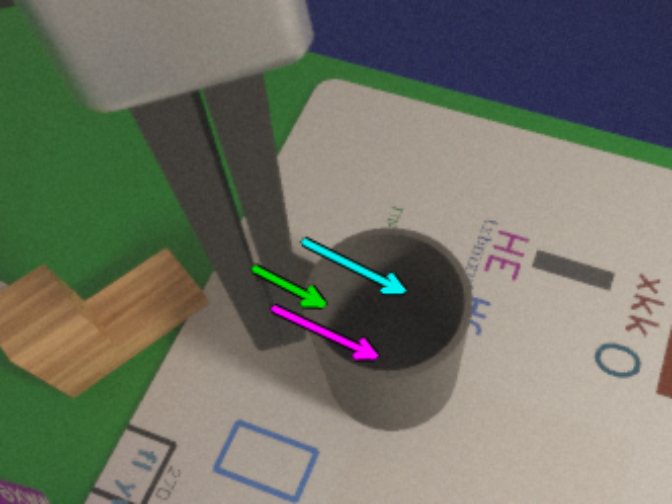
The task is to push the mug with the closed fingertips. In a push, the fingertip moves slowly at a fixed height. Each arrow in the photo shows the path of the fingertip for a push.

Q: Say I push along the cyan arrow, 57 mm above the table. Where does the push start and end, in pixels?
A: From (304, 242) to (401, 290)

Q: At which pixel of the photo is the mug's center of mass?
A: (380, 337)

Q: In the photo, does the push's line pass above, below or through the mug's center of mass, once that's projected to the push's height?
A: Above it

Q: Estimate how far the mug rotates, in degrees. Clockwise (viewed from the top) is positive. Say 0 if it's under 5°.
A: 32
